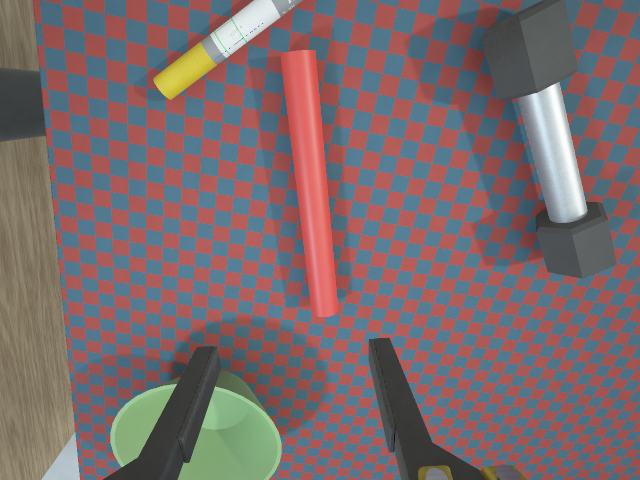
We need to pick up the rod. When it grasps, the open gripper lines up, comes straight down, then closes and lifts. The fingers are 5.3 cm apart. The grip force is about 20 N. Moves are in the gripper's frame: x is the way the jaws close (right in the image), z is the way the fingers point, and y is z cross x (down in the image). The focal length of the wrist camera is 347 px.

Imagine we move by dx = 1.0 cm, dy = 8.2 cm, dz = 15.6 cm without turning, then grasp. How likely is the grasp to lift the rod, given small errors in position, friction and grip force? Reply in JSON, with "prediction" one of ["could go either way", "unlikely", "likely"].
{"prediction": "likely"}

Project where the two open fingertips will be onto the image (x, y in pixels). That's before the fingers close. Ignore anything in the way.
(289, 308) and (350, 305)

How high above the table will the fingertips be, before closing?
1.1 cm

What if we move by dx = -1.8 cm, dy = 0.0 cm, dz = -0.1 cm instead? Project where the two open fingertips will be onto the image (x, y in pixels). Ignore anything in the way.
(166, 361) and (316, 354)

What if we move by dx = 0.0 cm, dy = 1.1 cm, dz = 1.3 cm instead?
(231, 357) and (363, 350)

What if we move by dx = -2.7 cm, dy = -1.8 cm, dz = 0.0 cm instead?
(132, 316) and (290, 309)

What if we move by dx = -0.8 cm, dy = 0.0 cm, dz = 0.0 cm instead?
(198, 357) and (347, 350)
